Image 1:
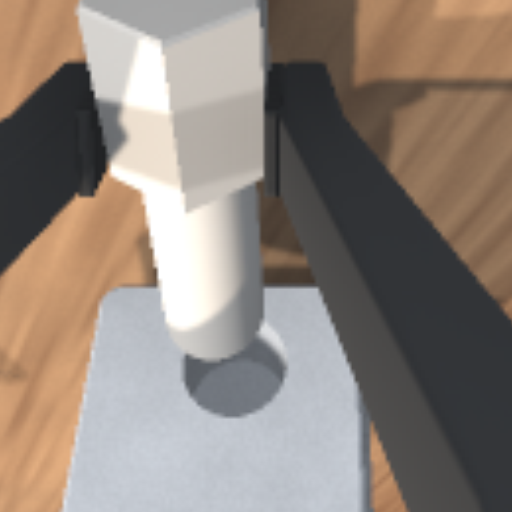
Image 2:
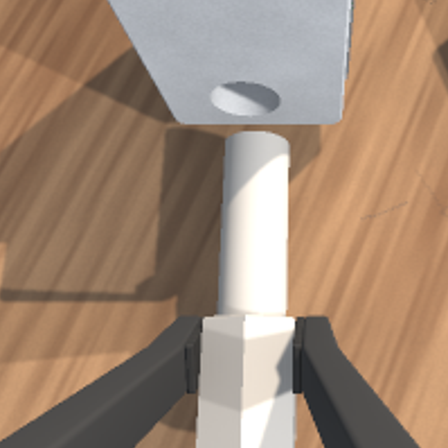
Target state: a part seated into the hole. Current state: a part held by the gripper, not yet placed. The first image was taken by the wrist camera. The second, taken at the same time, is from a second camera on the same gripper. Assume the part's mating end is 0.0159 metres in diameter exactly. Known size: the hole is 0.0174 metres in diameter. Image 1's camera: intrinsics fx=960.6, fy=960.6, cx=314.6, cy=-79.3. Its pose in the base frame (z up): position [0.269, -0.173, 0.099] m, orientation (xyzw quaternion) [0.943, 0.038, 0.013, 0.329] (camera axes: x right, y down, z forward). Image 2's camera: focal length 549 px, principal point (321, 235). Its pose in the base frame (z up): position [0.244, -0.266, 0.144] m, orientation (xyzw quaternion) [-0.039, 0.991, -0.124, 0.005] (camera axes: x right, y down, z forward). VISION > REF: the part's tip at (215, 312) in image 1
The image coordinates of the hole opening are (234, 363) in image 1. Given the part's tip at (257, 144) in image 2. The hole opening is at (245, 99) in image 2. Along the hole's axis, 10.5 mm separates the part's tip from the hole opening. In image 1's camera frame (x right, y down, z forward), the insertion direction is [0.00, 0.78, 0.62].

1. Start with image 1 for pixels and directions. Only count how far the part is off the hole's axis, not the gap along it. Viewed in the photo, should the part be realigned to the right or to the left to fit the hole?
Right
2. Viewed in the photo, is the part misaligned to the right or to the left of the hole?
Left
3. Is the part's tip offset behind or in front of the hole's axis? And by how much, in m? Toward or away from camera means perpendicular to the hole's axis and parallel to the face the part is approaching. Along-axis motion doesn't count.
behind, 0.0036 m
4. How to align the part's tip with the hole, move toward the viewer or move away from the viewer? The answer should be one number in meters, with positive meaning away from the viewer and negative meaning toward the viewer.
-0.0036
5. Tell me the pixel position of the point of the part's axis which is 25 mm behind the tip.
(204, 221)
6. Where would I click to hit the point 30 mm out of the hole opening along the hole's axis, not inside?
(224, 262)
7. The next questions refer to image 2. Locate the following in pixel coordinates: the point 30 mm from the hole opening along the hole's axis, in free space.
(241, 216)
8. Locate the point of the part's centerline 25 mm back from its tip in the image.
(254, 242)
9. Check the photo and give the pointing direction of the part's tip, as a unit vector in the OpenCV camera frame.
[0.00, -0.97, 0.25]
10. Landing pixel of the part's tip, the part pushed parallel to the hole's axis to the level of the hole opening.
(258, 106)
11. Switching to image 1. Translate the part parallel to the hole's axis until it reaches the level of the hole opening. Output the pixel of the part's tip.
(219, 345)
